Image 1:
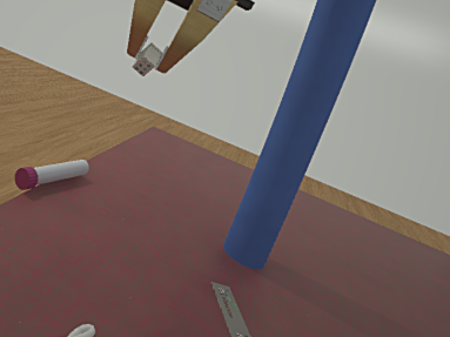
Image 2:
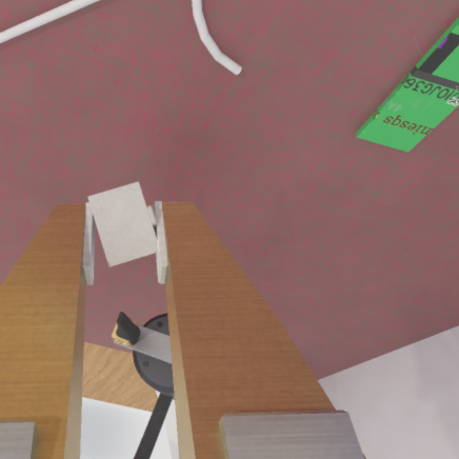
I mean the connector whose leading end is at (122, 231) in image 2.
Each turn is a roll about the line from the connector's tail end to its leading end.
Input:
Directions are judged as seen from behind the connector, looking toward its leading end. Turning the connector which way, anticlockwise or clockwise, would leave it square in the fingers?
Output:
Clockwise

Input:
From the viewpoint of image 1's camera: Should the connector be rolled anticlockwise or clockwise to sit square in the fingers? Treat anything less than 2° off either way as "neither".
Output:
Anticlockwise

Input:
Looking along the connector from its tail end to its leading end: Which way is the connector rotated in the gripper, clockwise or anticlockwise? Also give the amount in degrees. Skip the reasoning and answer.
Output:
Anticlockwise, 16°

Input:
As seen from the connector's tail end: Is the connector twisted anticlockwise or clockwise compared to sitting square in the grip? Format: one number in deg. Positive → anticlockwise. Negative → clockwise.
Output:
16
